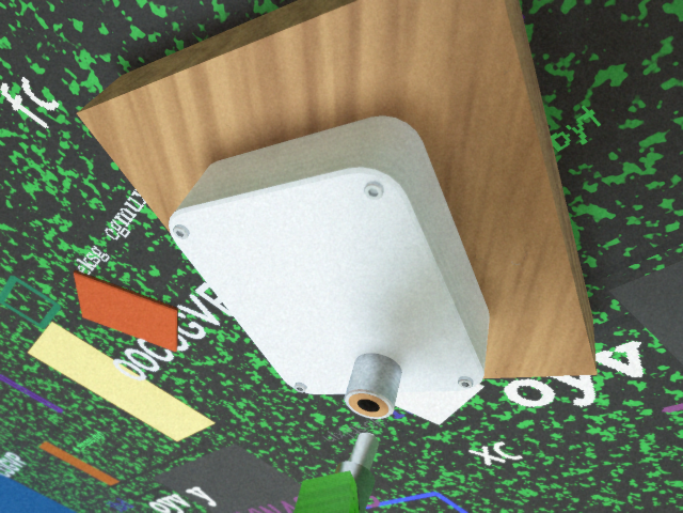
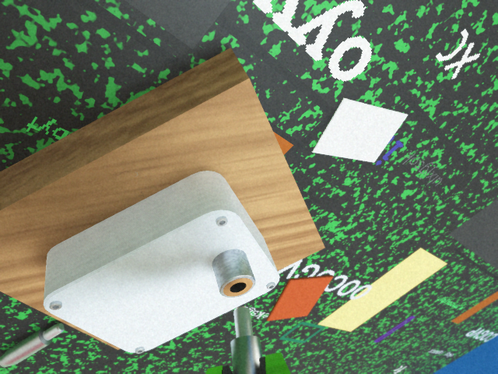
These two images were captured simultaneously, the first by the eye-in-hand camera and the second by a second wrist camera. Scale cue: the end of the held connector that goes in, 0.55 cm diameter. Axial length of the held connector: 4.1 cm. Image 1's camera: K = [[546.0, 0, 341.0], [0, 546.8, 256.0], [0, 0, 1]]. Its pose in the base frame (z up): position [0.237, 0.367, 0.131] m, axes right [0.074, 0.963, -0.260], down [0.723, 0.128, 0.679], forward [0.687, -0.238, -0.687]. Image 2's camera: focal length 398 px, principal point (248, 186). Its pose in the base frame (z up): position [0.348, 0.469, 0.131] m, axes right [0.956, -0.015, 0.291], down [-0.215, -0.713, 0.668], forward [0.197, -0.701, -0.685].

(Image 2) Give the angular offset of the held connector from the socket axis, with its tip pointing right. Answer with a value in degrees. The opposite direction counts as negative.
10.4

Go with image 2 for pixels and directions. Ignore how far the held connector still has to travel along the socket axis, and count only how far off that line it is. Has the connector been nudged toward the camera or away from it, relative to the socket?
Toward it

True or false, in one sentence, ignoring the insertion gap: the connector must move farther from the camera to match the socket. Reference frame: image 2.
True, it must move farther from the camera.

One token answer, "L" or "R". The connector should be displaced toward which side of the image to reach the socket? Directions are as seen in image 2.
R

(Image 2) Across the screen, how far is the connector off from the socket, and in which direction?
1.1 mm to the left

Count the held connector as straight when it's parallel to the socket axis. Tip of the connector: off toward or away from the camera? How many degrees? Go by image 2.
Toward, 3.0°

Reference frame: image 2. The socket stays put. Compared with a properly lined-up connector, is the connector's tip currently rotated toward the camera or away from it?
The tip is rotated 3.0° toward the camera.
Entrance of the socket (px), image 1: (368, 405)
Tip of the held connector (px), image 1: (369, 437)
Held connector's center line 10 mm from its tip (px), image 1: (356, 471)
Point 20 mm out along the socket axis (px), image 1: (349, 478)
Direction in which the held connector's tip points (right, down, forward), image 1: [0.34, -0.53, 0.78]
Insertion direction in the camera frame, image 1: [0.26, -0.68, 0.69]
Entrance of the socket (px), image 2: (238, 287)
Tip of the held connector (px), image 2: (241, 308)
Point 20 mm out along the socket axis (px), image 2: (255, 339)
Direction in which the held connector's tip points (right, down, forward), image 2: [-0.12, -0.75, 0.66]
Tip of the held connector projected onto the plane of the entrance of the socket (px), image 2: (233, 284)
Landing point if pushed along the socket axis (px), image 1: (377, 404)
